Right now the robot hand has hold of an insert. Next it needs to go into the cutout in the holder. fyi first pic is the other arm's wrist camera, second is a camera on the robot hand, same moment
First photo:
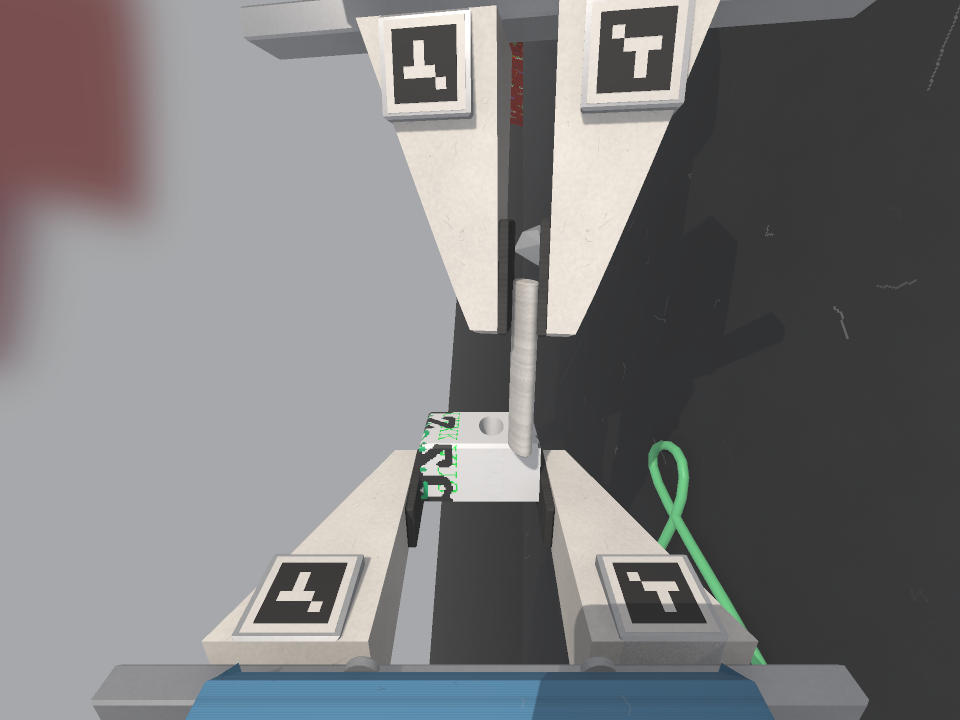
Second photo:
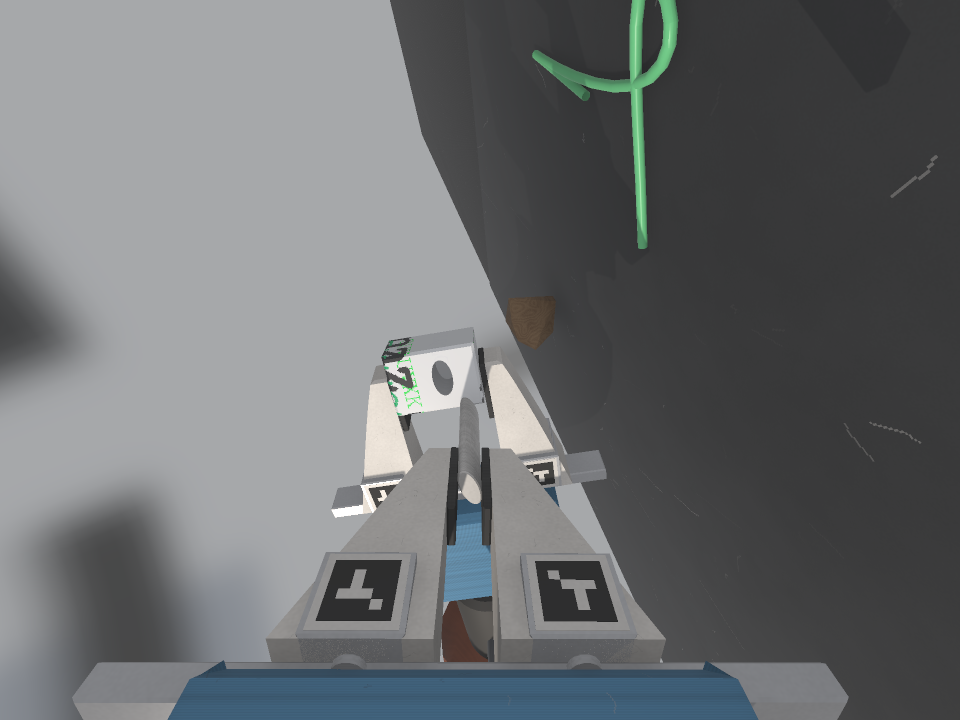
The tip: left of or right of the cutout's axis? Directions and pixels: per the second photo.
Right
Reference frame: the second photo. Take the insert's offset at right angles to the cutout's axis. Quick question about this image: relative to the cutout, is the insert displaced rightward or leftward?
It's displaced rightward.
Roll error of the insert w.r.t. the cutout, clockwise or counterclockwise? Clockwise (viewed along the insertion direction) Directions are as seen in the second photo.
Counterclockwise
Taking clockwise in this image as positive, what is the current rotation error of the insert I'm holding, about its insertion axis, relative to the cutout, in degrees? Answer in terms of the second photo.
-11°
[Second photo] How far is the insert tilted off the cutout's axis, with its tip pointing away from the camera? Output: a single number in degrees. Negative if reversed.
0
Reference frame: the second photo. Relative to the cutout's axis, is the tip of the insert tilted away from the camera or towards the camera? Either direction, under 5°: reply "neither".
neither
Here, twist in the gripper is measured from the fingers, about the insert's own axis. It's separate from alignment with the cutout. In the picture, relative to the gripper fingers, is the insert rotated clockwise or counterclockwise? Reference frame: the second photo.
It's rotated counterclockwise.
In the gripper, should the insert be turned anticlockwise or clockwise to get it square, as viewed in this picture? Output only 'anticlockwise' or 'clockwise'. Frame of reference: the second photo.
clockwise
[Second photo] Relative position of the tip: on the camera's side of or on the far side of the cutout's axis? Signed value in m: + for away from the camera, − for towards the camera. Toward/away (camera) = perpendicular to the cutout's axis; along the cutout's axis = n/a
+0.0115
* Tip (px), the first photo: (519, 447)
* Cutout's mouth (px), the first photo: (491, 425)
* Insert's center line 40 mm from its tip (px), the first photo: (526, 284)
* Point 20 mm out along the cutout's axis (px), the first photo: (491, 355)
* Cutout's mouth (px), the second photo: (442, 378)
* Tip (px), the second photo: (469, 410)
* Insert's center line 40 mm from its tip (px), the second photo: (469, 486)
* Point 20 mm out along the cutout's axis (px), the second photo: (438, 407)
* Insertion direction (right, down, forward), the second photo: [-0.01, -0.40, 0.92]
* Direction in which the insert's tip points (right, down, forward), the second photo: [-0.02, -0.40, 0.92]
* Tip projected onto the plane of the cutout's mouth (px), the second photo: (469, 410)
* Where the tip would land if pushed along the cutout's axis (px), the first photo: (519, 448)
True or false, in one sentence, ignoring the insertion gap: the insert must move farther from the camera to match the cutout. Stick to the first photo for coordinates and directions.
True, it must move farther from the camera.
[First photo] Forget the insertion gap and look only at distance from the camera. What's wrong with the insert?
Too close to the camera.
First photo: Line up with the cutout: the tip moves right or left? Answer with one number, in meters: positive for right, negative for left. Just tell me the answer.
-0.0075
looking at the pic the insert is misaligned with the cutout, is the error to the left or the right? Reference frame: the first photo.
to the right
